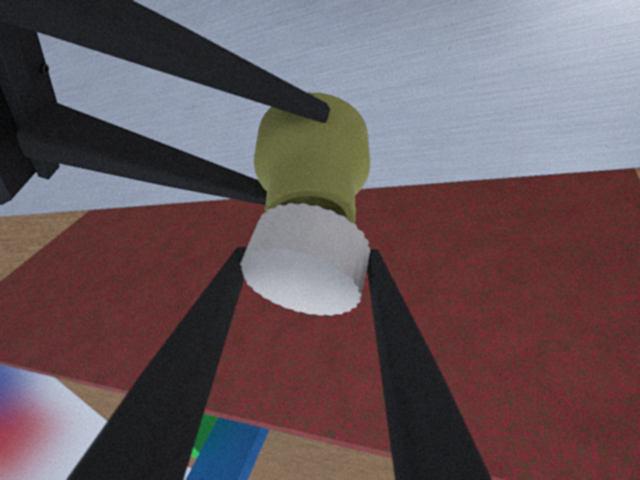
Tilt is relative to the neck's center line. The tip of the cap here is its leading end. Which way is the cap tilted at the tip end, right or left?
Right
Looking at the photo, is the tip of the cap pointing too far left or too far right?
It's pointing too far right.
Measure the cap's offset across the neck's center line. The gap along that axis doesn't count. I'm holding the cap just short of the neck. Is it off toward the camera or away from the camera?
It's off toward the camera.
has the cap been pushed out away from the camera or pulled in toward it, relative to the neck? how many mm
pulled in toward the camera, 4.4 mm
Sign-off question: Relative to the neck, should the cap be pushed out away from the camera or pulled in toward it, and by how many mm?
Out away from the camera, 4.4 mm
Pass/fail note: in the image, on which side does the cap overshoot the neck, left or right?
Right
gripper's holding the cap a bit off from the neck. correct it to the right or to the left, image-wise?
to the left
